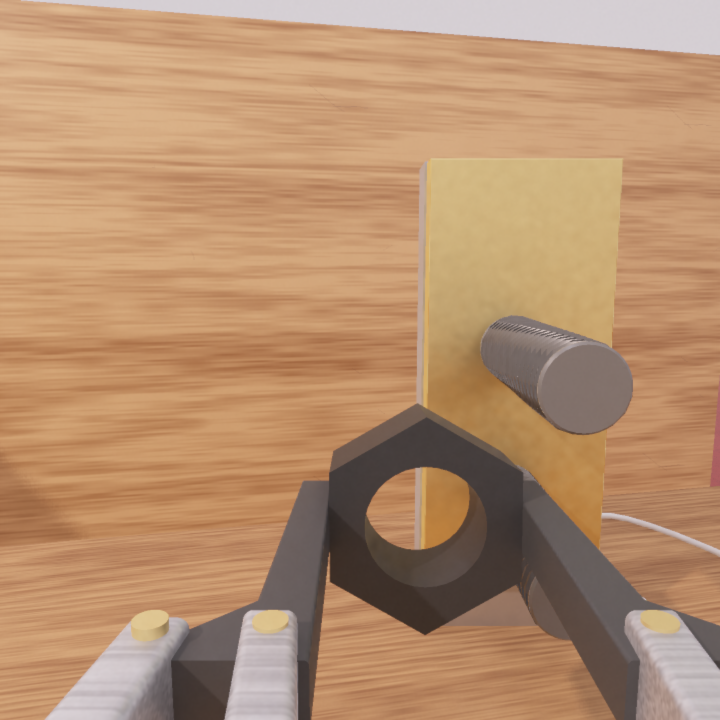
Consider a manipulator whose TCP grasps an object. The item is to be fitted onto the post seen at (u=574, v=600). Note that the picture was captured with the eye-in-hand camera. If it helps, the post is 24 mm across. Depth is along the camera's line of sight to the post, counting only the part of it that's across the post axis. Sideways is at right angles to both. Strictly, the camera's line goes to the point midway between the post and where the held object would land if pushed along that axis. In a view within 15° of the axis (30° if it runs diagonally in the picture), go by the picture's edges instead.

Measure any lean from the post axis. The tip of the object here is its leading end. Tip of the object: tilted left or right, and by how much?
Left by 2°

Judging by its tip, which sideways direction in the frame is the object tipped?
Left

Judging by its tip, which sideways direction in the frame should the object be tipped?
Right

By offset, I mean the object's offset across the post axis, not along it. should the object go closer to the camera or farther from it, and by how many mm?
farther from the camera, 45.8 mm

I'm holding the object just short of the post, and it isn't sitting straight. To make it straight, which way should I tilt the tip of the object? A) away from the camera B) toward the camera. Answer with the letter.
B

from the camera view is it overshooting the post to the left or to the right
to the left

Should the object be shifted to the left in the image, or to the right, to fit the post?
It should be shifted to the right.

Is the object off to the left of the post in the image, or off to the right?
It's off to the left.
